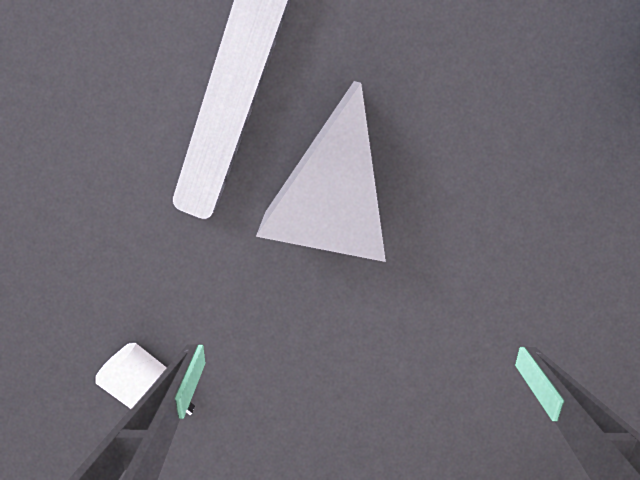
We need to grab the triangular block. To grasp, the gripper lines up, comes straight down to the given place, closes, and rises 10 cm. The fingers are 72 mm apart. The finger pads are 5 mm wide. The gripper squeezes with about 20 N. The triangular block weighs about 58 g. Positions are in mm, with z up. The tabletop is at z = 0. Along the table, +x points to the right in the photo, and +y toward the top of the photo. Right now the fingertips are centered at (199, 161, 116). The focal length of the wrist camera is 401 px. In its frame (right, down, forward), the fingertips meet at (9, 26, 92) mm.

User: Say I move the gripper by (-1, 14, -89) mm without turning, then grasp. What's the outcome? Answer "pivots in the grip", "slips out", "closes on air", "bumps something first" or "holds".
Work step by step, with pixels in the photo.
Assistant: Open fingertips: (254, 190) and (425, 191)
Their height above the table: 27 mm
Way in: clear.
The fingers overlap it by 6 mm from their tips.
Width at the pads: 38 mm
Once gripped, the pads press on it about 25° from head-on.
Weight: about 58 g
Center of mass: (332, 188), 2 mm horizontally from the middle of where it's gripped
The pads can hold that.
Answer: holds

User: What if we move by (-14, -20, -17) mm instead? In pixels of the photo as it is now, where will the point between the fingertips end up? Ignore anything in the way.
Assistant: (304, 373)

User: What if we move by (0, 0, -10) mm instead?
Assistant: (357, 330)

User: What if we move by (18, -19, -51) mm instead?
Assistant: (396, 306)

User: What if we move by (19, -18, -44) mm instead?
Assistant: (401, 314)
